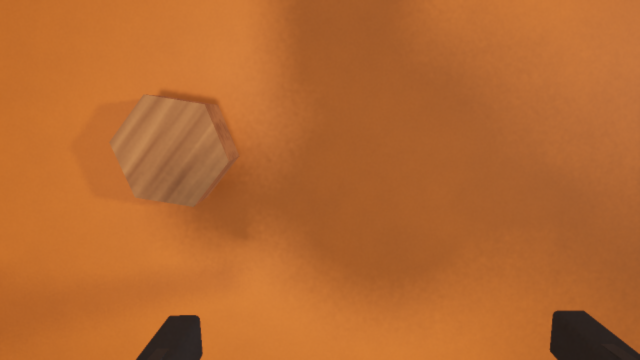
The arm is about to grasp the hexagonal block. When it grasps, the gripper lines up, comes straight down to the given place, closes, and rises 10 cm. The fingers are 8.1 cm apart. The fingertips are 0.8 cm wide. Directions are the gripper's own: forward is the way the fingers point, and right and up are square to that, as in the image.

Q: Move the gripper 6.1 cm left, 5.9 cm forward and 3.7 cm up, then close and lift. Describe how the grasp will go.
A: It's held firmly, and lifts cleanly.

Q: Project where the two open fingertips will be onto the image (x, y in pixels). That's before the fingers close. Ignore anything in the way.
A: (78, 157) and (298, 152)

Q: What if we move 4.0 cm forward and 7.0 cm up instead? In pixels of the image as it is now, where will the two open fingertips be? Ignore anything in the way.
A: (225, 51) and (494, 44)

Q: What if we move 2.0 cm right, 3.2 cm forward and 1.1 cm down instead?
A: (296, 309) and (554, 306)

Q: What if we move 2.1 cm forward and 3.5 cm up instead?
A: (215, 175) and (517, 169)
